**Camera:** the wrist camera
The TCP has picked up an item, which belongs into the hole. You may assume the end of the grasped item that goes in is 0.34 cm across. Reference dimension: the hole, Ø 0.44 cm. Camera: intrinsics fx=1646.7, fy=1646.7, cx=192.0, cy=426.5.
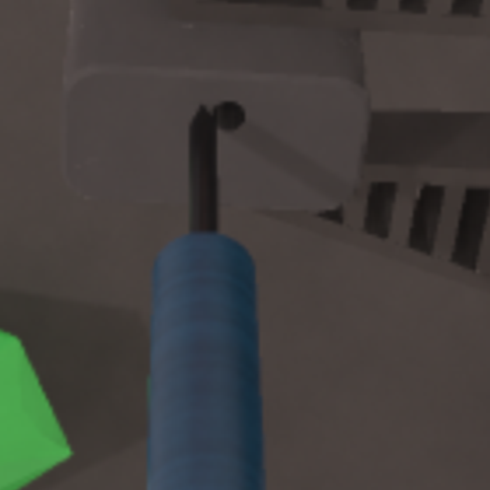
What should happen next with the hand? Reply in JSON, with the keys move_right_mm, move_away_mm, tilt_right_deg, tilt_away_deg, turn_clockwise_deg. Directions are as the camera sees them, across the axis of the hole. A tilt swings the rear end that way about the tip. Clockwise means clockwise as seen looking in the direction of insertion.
{"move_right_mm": 3.2, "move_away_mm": 1.7, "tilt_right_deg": 0, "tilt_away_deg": 0, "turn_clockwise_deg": 0}
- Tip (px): (202, 105)
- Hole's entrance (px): (228, 116)
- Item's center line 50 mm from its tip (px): (205, 367)
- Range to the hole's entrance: 21.0 cm
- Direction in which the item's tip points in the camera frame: [0.00, -0.68, 0.73]
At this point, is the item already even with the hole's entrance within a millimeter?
Yes
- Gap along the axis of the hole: 0 mm
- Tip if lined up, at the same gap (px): (228, 116)
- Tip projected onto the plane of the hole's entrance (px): (202, 105)
